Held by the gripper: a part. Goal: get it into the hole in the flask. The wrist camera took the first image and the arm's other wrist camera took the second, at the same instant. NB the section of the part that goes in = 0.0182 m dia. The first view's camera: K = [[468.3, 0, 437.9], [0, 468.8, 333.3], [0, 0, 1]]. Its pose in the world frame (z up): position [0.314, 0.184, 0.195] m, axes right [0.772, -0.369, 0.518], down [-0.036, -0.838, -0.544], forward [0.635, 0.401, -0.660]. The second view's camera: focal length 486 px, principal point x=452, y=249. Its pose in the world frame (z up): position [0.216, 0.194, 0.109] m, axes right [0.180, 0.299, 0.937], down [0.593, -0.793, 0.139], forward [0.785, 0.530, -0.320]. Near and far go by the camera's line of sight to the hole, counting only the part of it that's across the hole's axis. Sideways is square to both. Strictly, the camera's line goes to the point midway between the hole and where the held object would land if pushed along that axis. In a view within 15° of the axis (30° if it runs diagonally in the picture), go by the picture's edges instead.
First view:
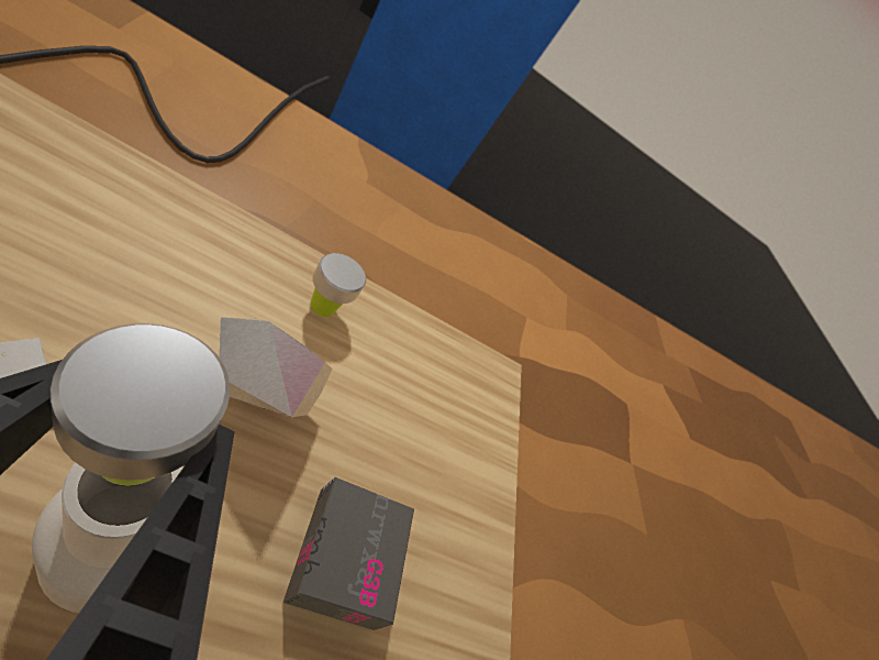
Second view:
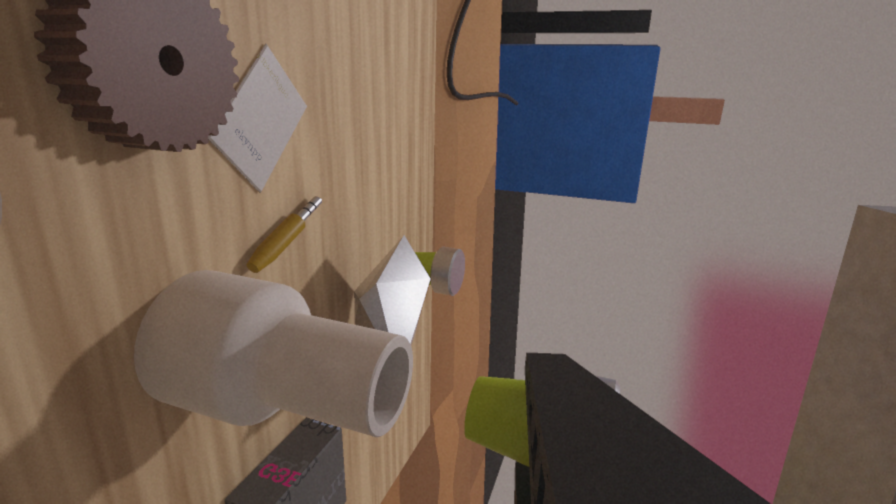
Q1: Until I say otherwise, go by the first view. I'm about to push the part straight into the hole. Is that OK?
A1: Yes. It's lined up and straight, so slide it straight in.
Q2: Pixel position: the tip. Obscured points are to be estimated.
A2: x=134, y=452
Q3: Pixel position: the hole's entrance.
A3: x=127, y=484
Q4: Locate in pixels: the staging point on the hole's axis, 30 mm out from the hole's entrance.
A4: x=139, y=433
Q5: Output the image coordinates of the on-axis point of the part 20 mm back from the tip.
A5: x=143, y=410
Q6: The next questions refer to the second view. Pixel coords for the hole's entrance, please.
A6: x=392, y=385
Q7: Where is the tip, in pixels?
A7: x=474, y=407
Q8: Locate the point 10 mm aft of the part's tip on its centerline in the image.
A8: x=516, y=418
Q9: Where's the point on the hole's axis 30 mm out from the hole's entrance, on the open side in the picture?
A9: x=512, y=416
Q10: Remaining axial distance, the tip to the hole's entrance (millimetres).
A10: 21.0 mm
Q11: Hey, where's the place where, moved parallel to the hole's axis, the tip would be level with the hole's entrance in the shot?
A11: x=392, y=386
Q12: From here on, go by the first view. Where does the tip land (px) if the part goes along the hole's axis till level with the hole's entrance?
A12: x=126, y=485
